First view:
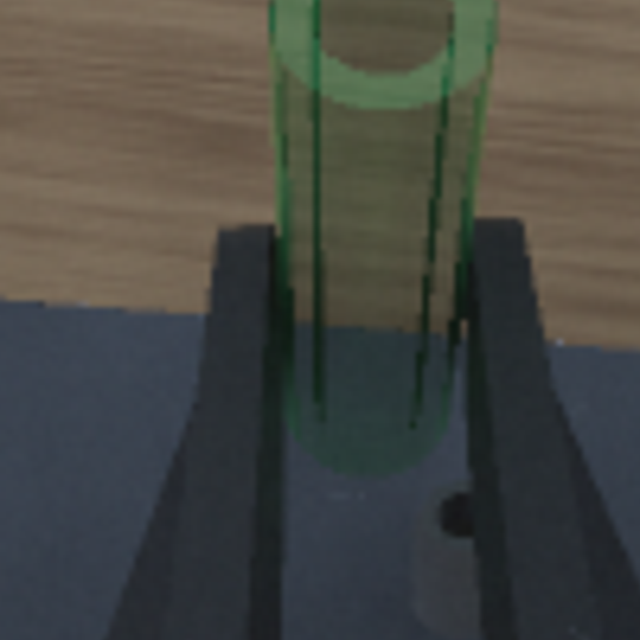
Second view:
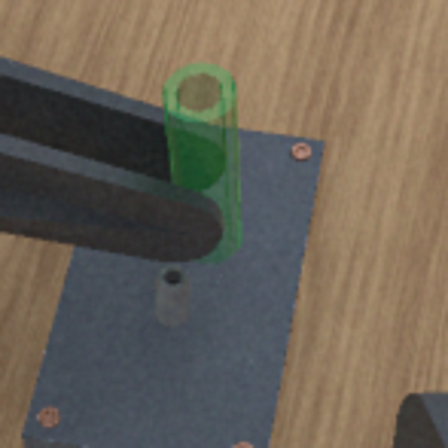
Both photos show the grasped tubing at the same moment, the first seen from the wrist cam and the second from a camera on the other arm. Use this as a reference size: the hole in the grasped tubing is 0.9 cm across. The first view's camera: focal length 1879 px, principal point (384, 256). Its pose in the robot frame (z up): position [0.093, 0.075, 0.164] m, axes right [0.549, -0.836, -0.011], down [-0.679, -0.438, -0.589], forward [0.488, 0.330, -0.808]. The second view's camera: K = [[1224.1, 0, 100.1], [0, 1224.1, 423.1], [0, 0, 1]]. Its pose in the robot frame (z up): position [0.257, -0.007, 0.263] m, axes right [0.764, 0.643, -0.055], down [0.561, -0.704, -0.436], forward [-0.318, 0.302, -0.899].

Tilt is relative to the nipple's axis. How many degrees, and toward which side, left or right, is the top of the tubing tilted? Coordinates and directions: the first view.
2 degrees, right

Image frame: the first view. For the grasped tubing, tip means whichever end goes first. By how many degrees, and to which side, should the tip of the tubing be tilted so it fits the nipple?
2° to the right

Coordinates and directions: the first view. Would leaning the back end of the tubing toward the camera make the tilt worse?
Yes

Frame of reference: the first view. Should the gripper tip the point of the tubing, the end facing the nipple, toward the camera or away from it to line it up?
Toward the camera

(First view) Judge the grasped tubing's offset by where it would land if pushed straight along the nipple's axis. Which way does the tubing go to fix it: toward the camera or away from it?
Toward the camera, 8 mm.

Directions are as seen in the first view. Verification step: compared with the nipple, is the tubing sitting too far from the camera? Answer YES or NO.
YES

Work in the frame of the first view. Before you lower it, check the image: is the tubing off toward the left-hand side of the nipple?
Yes

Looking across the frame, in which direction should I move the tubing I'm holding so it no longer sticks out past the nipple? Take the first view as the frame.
To the right.
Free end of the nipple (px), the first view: (462, 515)
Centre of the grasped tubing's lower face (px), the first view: (367, 403)
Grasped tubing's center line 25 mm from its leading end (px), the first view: (374, 246)
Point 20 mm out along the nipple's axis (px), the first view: (468, 390)
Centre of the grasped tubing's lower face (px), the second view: (210, 238)
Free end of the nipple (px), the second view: (172, 277)
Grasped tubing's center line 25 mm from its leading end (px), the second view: (205, 174)
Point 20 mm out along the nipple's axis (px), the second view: (172, 226)
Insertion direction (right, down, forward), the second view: [0.05, 0.44, 0.90]
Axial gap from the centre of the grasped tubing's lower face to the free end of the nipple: 5 mm
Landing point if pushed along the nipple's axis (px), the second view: (210, 250)
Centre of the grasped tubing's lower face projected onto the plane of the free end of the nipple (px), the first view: (368, 433)
